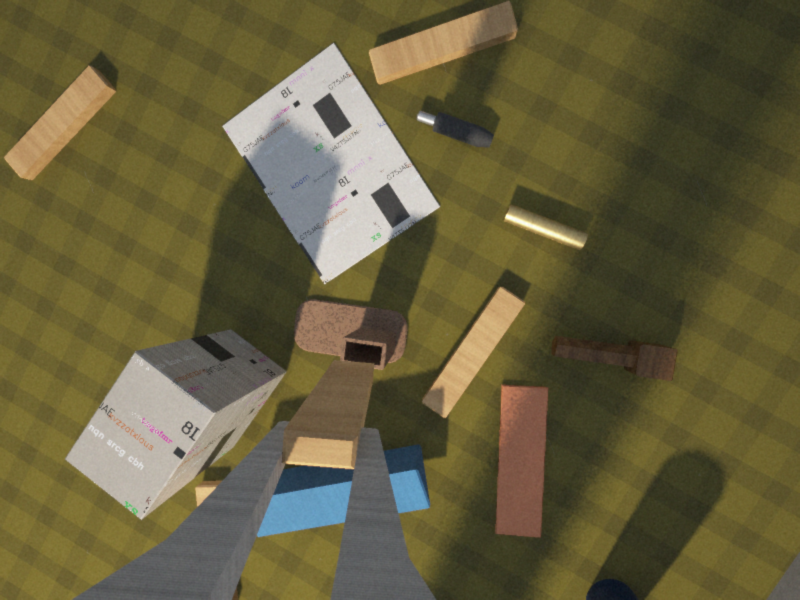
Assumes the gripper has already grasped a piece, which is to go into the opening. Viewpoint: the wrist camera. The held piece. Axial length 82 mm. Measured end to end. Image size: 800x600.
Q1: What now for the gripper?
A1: Tilt the piece's tail end 6° to the left, pivoting on its leading end. Turn it 2° clockwise, as seen from its tail end. Shift the piece 3 mm to the left and 1 mm toward the top of the picture. Then guide it straight in.

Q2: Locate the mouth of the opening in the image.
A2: (363, 353)

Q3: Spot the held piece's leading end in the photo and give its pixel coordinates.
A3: (353, 370)

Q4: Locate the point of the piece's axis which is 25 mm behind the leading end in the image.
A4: (347, 386)

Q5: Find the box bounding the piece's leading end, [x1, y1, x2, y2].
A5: [335, 362, 371, 378]

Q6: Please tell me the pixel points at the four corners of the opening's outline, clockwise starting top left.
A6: (346, 341), (382, 346), (380, 365), (343, 360)

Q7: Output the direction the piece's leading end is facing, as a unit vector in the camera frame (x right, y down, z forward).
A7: [-0.01, -0.07, 1.00]

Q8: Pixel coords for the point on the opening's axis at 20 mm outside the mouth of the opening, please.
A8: (354, 360)

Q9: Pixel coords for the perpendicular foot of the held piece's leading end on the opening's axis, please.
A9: (347, 367)

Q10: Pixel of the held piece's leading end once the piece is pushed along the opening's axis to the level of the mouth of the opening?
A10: (368, 355)
